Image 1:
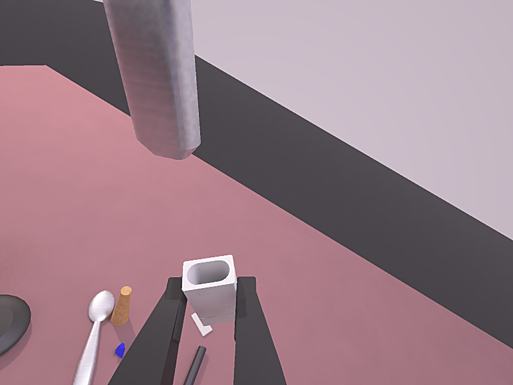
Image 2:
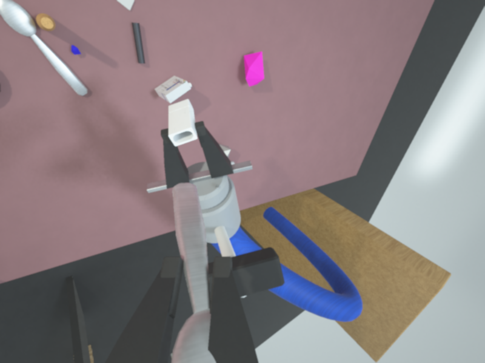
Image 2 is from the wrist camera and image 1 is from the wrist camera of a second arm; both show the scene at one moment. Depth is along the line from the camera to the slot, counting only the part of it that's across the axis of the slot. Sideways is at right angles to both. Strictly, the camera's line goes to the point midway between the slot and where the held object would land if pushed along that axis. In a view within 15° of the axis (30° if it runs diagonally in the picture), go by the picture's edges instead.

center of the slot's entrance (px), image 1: (208, 271)
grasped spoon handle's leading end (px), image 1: (170, 153)
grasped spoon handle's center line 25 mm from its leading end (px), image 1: (153, 42)
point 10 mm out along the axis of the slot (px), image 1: (204, 260)
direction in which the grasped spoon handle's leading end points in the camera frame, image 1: [-0.07, 0.79, 0.61]
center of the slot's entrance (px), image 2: (183, 137)
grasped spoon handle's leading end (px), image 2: (184, 185)
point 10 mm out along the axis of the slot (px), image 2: (183, 144)
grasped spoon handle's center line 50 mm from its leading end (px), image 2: (192, 241)
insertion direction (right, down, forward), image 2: [-0.21, -0.73, 0.65]
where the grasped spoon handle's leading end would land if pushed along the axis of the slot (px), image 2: (181, 134)
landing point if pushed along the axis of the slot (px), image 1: (208, 264)
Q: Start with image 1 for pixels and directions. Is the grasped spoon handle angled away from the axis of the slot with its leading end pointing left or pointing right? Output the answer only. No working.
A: left
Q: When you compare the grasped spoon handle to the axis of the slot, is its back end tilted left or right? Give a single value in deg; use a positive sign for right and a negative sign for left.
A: +8
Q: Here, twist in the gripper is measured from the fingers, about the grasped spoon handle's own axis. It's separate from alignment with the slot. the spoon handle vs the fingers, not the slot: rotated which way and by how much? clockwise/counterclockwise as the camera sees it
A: clockwise, 8°
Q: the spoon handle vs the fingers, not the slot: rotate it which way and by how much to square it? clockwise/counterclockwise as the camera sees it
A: counterclockwise, 8°
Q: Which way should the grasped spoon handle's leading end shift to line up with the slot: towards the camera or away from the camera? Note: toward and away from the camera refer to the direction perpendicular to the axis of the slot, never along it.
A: towards
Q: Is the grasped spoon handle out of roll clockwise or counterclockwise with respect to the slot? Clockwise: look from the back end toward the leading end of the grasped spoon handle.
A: clockwise
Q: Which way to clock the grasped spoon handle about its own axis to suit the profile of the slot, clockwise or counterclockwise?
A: counterclockwise
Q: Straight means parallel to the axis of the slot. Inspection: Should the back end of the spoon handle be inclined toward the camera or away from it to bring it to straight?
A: The back end should be inclined 6° toward the camera.
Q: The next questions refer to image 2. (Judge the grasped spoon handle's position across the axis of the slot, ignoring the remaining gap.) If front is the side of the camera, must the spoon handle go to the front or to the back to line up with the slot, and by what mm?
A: To the back, 3.3 mm.
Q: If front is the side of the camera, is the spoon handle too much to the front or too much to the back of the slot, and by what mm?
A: Too much to the front, 3.3 mm.
